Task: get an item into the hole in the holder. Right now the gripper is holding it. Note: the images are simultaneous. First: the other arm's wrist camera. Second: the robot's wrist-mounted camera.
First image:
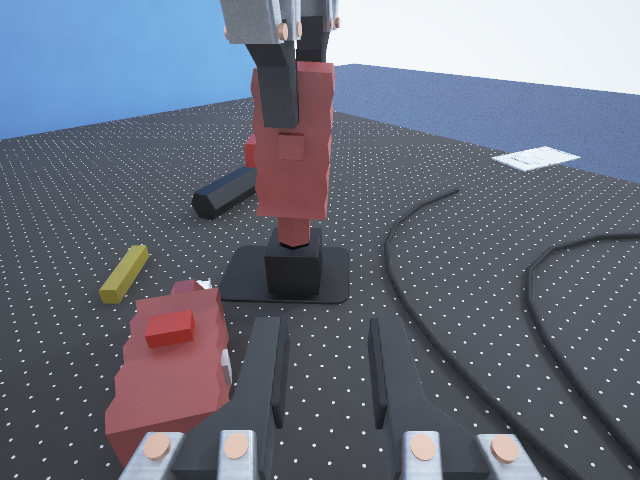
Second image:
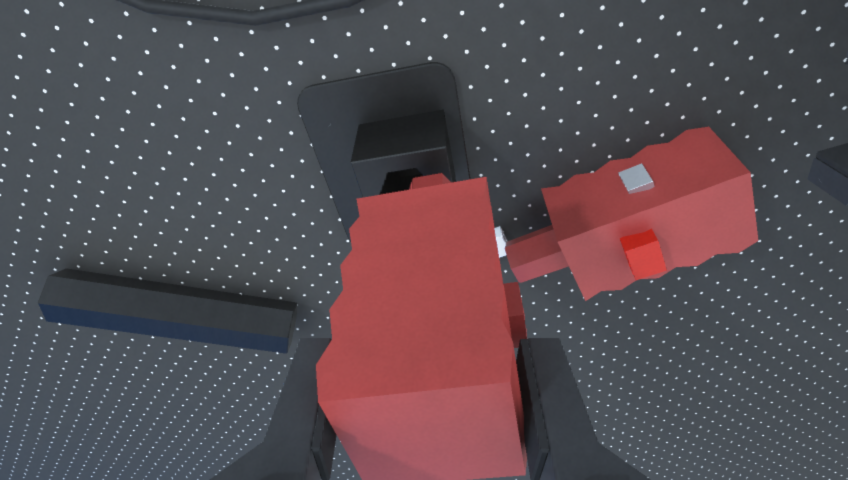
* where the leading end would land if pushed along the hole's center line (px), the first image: (295, 249)
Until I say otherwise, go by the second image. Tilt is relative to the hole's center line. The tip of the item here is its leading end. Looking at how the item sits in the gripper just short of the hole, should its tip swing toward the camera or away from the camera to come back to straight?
Its tip should swing 4° toward the camera.
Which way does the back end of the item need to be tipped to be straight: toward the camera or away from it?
The back end needs to be tipped away from the camera.
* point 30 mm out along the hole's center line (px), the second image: (403, 252)
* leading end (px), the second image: (432, 195)
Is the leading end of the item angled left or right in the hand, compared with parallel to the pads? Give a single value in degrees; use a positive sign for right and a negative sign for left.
1
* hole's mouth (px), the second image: (406, 191)
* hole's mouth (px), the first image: (294, 240)
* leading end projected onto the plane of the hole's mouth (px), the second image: (432, 182)
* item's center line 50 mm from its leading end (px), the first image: (295, 143)
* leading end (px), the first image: (294, 238)
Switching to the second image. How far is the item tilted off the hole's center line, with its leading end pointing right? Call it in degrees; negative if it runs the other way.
1
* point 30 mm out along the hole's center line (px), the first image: (290, 190)
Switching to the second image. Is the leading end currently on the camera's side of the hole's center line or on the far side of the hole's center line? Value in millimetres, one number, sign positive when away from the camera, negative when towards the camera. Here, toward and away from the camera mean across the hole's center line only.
-3
